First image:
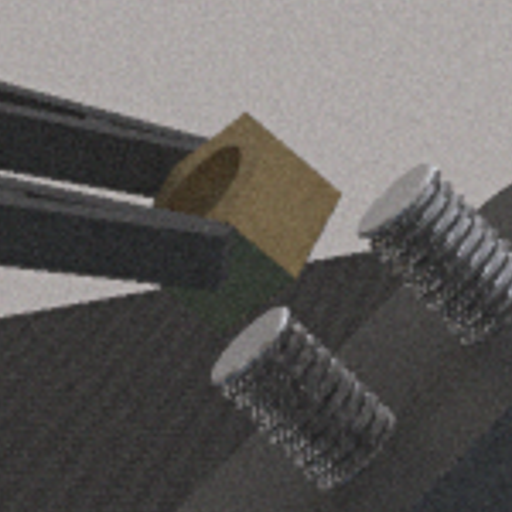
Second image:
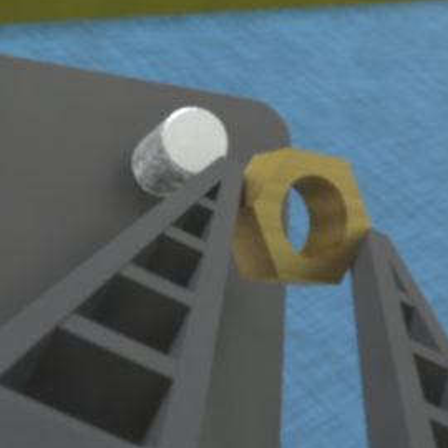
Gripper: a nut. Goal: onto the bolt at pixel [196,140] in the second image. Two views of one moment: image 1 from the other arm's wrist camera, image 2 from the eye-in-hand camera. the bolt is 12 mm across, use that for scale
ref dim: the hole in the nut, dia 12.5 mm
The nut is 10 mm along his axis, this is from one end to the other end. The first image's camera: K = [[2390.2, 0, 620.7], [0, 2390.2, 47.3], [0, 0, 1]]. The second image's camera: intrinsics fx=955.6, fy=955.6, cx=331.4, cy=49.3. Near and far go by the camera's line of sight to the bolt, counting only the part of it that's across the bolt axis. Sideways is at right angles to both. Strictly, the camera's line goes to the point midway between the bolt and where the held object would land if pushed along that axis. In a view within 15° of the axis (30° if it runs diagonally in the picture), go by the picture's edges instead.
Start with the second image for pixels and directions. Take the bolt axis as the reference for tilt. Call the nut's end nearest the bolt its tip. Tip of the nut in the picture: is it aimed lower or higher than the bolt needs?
higher

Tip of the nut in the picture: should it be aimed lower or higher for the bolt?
lower

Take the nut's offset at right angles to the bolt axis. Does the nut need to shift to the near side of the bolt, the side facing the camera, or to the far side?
near

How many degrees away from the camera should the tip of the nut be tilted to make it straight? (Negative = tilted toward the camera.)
5.7°

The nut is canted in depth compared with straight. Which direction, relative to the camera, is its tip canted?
Toward the camera

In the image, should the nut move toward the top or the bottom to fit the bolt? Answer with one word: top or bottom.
top
